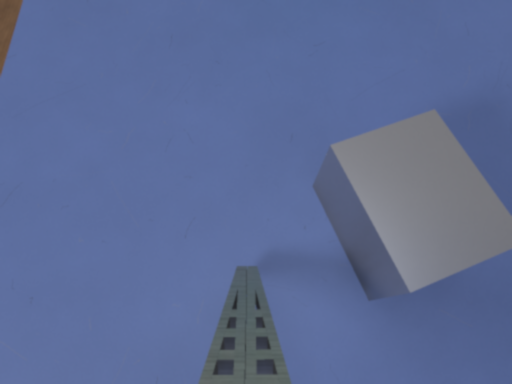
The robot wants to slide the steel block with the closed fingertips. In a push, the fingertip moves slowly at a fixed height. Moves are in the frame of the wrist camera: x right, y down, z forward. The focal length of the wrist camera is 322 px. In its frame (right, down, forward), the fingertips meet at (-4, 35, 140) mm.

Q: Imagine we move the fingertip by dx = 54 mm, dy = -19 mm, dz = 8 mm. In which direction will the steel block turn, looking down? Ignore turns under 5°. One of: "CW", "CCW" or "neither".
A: neither

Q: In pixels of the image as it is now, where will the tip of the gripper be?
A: (364, 227)

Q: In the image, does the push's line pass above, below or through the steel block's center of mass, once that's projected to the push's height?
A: Through it
